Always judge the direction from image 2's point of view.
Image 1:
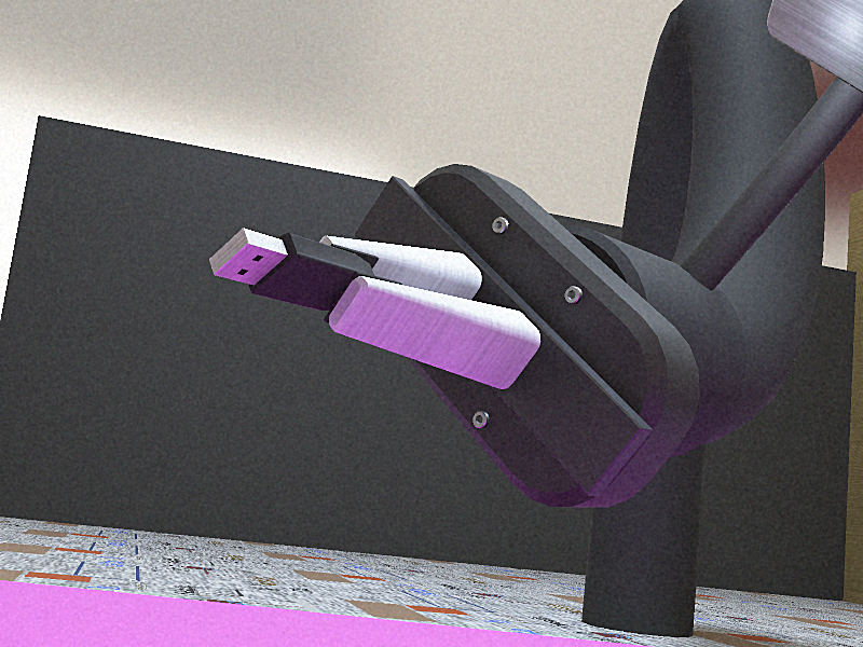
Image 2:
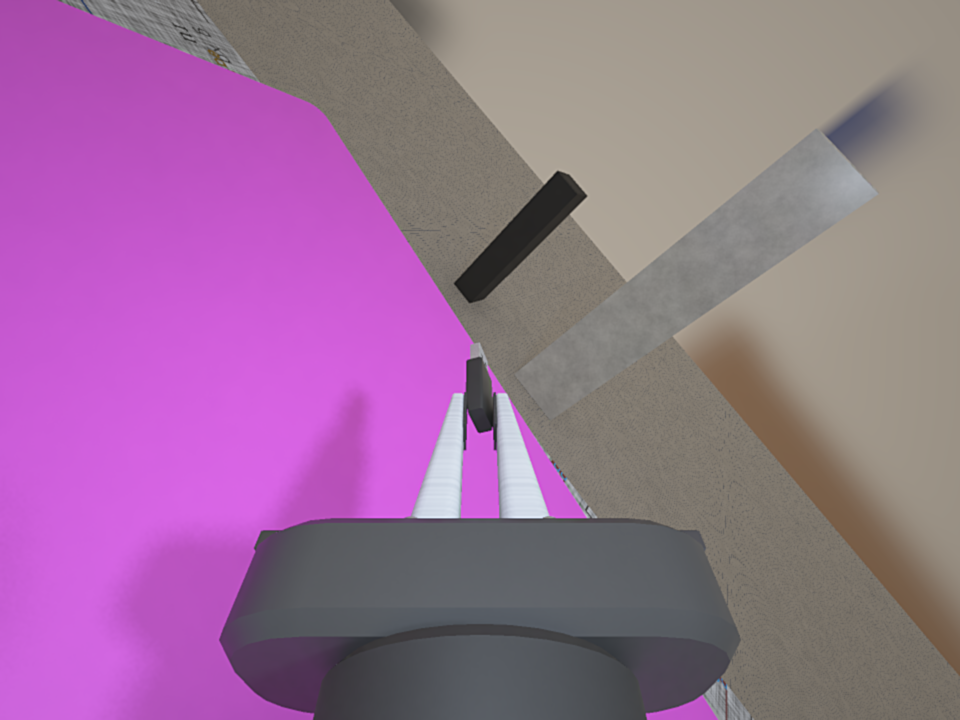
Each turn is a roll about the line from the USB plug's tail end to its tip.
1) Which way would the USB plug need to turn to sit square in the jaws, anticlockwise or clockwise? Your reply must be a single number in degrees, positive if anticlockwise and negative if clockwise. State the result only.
-18
